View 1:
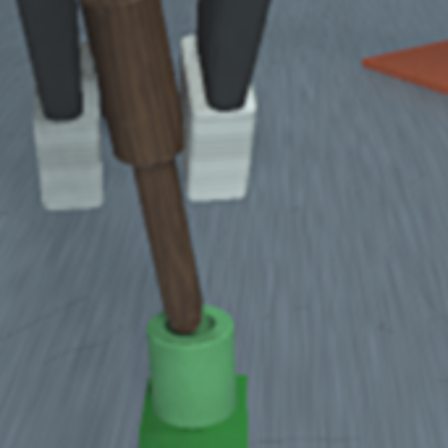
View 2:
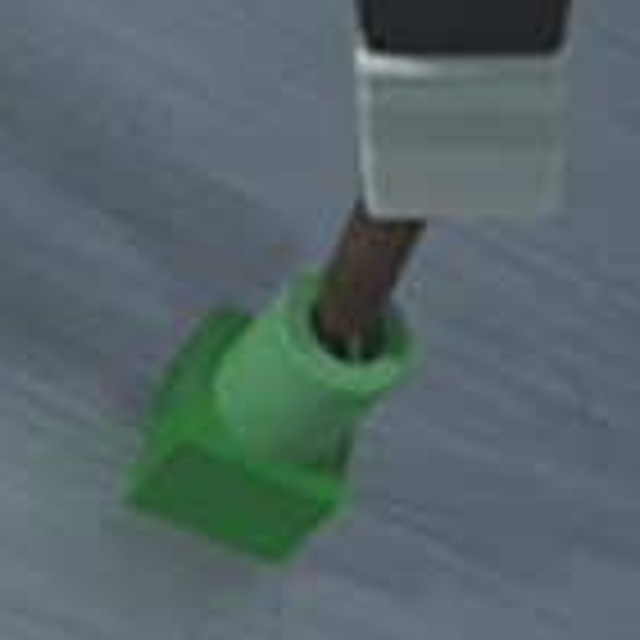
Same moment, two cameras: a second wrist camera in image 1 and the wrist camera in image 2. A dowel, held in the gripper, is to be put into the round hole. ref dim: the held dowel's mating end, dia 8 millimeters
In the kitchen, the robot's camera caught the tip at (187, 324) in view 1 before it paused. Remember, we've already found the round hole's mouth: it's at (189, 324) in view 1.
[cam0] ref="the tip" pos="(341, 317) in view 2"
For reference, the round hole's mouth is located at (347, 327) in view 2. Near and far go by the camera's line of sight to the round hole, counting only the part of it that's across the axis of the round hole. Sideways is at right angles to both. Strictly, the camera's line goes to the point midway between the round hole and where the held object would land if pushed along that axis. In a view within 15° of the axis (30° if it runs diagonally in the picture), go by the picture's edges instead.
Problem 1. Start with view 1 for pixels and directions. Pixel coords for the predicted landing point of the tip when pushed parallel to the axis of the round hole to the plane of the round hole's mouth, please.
(187, 327)
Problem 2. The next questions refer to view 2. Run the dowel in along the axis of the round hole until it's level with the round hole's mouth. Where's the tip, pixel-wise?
(339, 320)
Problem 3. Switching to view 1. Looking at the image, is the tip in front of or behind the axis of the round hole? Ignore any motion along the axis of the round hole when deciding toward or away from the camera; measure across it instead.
In front
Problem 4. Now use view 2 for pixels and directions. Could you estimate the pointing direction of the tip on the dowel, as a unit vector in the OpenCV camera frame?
[-0.34, 0.74, 0.58]
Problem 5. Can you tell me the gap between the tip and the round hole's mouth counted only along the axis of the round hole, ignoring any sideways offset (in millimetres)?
0.7 mm
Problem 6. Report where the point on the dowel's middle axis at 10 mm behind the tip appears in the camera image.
(368, 261)
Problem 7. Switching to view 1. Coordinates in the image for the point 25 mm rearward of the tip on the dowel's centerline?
(165, 220)
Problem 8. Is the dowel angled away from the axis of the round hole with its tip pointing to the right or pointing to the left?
Right
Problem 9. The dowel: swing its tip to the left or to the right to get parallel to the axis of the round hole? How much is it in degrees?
Left, 6 degrees
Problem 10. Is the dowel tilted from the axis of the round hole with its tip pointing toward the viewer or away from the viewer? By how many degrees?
Away, 10 degrees
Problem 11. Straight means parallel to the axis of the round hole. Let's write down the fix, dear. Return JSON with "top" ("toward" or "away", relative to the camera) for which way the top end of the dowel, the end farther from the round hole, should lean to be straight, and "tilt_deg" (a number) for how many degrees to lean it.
{"top": "away", "tilt_deg": 10}
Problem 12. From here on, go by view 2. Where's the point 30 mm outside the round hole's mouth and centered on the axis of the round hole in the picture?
(476, 185)
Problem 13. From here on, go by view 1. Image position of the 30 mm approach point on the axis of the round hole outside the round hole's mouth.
(181, 183)
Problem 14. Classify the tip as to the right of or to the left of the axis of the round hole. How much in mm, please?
Left, 0.5 mm
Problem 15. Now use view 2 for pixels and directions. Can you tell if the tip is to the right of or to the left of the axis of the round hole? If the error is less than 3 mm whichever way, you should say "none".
none
